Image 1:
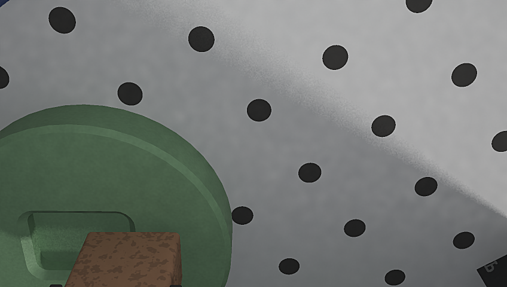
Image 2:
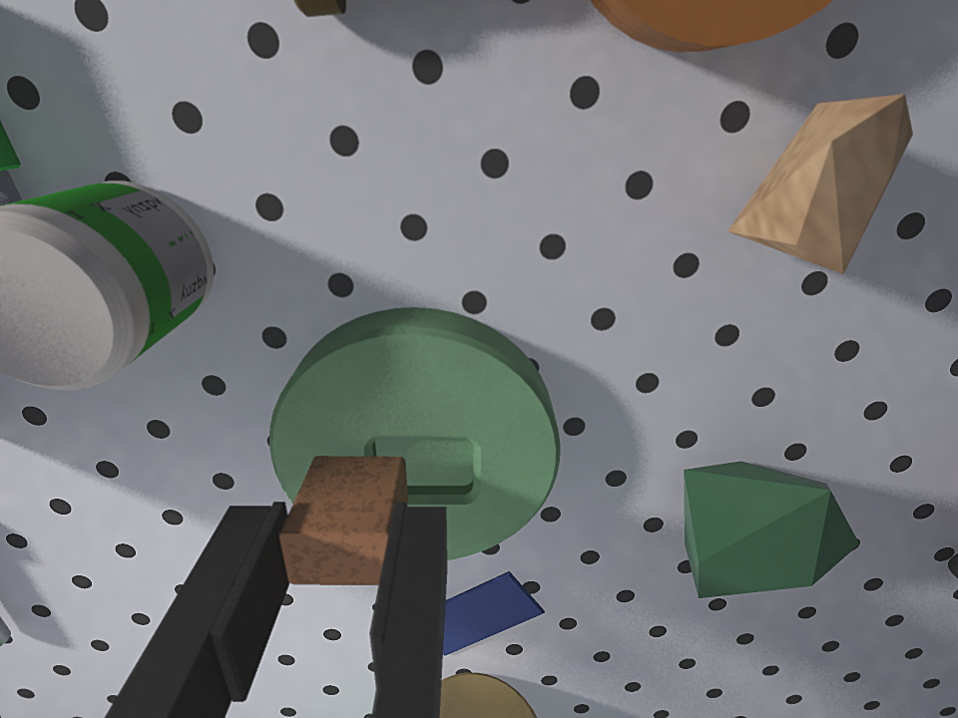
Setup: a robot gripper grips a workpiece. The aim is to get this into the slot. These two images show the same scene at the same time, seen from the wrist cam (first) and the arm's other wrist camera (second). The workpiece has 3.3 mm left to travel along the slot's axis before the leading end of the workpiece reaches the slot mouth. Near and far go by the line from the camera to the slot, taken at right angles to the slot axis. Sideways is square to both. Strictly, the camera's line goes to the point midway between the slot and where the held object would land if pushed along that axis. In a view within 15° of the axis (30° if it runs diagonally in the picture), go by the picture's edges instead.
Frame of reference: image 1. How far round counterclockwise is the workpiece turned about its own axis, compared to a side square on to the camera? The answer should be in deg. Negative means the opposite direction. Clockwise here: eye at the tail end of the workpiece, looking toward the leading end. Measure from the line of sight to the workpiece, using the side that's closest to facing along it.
17
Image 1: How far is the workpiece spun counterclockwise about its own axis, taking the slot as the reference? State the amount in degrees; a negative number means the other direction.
0
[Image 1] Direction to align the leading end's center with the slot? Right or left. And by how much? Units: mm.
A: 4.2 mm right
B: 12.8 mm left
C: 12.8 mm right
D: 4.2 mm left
B
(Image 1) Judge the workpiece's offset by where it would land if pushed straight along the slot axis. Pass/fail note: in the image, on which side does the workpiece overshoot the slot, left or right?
Right
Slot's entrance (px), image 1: [79, 247]
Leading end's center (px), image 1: [136, 256]
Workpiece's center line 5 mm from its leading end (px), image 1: [131, 270]
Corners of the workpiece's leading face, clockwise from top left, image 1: [86, 231], [179, 231], [182, 280], [94, 279]
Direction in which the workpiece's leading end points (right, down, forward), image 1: [-0.01, -0.45, 0.89]
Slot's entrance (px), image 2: [423, 471]
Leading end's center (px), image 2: [361, 480]
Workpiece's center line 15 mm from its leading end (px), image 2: [347, 528]
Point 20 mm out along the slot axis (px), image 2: [415, 535]
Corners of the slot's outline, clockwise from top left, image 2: [370, 441], [473, 442], [473, 499], [375, 499]
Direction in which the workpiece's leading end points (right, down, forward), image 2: [-0.01, -0.45, 0.89]
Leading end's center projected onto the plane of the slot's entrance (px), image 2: [364, 471]
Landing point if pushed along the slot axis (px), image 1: [138, 247]
